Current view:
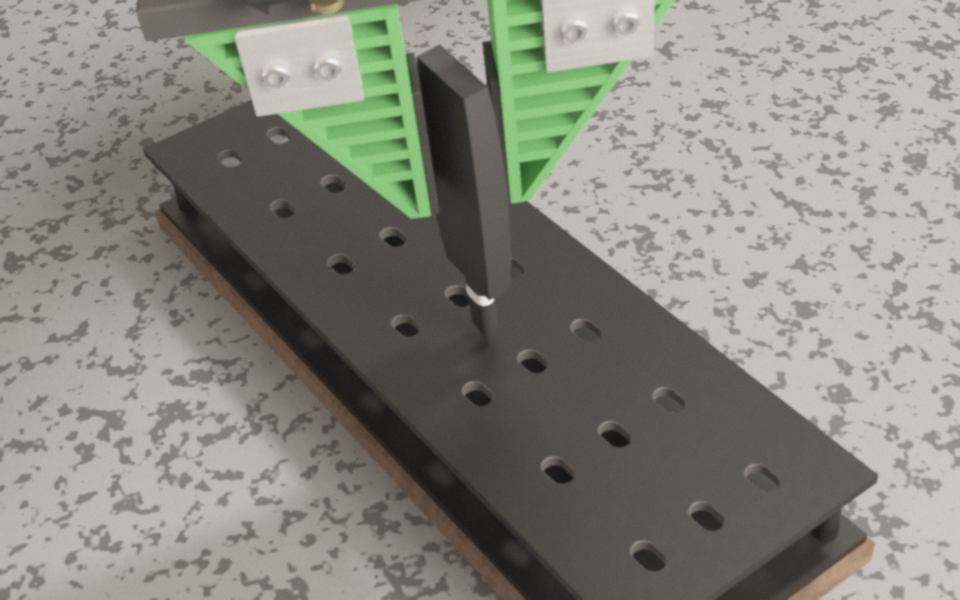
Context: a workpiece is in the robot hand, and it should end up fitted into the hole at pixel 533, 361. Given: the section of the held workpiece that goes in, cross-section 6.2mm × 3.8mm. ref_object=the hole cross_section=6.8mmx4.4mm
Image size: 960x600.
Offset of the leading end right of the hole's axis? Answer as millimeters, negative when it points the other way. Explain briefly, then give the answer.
Leading end at [485, 329], hole at [533, 361]
Gap along the axis ≈ 1.7 mm
Pushed straight in, it lands at [485, 335]
Its miss has a component of 45.1 px left
Scale that way ≈ 5.04 px/mm
Offset = 45.1 / 5.04 = 8.9 mm
So: -8.9

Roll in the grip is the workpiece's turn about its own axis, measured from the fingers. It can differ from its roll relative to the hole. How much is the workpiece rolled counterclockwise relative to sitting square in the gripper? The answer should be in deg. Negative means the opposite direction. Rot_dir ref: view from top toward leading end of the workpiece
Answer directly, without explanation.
28

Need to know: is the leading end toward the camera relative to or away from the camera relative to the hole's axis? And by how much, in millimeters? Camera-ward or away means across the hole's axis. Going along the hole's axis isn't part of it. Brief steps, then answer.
Leading end at [485, 329], hole at [533, 361]
Gap along the axis ≈ 1.7 mm
Pushed straight in, it lands at [485, 335]
Its miss has a component of 29.8 px away from the camera
Scale that way ≈ 3.57 px/mm
Offset = 29.8 / 3.57 = 8.3 mm
So: away, 8.3 mm

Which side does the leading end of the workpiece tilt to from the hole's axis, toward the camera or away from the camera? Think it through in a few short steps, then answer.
If it were straight, the workpiece would be seen about 46° from end-on
It's seen about 38° from end-on
Its top leans 46 - 38 = 8° toward the camera, so its leading end points away from the camera
So: away

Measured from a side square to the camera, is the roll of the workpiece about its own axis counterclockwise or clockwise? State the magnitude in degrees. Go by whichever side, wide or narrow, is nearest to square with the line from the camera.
counterclockwise, 30 degrees

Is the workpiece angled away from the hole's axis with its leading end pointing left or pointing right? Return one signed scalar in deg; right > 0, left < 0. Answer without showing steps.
1
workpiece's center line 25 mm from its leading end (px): [474, 246]
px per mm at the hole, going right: 5.1
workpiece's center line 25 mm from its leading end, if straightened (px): [476, 234]
